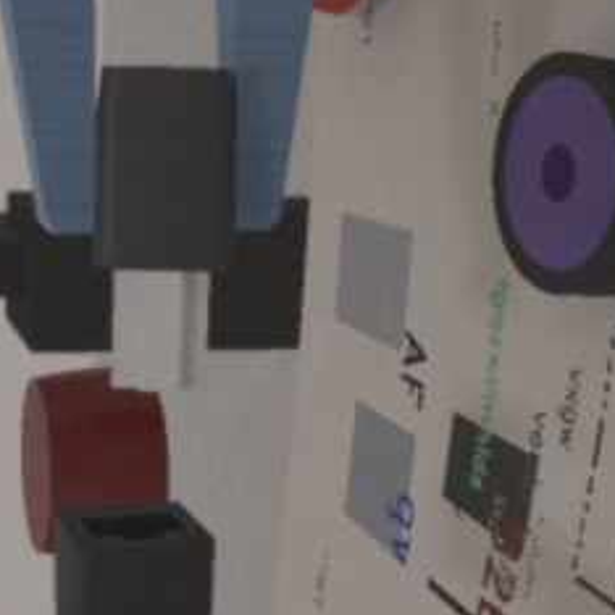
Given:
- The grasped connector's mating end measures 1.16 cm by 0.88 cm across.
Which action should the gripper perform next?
Twist the grasped connector 15 degrees counterclockwise, as seen from its rear end. Shift the grasped connector 2.9 mm left and 7.9 mm toward the camera. Then slide it straight in.
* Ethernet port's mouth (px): (132, 524)
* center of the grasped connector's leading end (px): (157, 383)
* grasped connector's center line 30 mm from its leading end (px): (163, 147)
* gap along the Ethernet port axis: 16.3 mm
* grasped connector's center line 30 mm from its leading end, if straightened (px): (159, 146)
